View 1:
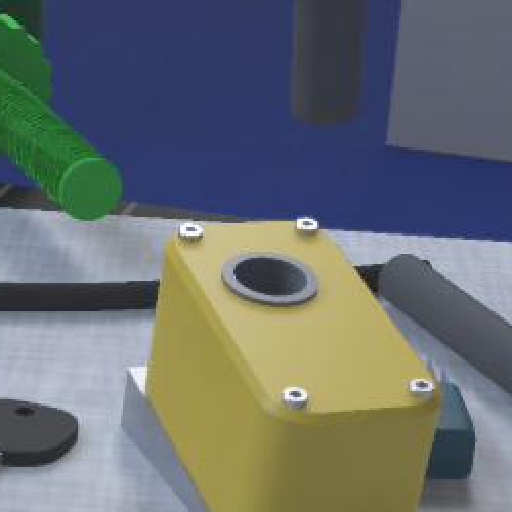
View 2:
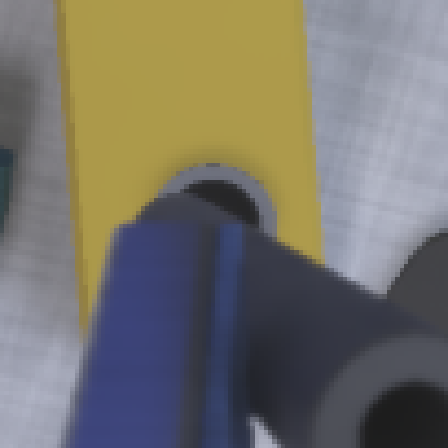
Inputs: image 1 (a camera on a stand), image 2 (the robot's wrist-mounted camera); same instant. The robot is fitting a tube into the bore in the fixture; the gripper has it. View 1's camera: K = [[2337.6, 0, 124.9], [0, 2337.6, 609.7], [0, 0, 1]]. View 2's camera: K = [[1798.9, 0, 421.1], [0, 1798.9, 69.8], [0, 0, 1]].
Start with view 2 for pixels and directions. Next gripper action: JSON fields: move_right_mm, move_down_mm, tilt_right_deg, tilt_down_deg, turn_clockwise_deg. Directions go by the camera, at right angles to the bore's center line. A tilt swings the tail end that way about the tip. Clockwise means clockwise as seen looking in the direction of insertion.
{"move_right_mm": 4.0, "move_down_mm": 1.6, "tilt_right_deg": -8, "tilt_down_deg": 1, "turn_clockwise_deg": 0}
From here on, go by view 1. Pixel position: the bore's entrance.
(270, 276)
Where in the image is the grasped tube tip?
(325, 108)
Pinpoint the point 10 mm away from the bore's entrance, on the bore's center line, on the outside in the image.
(279, 228)
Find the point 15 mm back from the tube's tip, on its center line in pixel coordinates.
(329, 29)
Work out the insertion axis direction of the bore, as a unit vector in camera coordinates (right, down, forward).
[-0.12, 0.78, 0.61]
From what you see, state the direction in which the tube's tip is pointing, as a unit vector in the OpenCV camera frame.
[0.01, 0.76, 0.65]
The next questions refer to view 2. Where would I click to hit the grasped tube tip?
(178, 243)
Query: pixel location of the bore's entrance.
(212, 228)
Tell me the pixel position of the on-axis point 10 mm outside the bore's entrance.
(212, 235)
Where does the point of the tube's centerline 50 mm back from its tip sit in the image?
(238, 293)
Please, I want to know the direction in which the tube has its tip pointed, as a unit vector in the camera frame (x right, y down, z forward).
[-0.24, 0.00, 0.97]
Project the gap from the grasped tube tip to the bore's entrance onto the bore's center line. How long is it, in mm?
34.7 mm
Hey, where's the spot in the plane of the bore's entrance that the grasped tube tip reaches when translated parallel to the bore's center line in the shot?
(184, 217)
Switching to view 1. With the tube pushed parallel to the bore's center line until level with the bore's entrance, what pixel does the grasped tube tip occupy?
(293, 280)
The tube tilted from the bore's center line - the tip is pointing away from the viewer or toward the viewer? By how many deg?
Away, 3°
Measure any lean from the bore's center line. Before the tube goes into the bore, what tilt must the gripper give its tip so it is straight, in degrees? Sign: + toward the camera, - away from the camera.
+3°
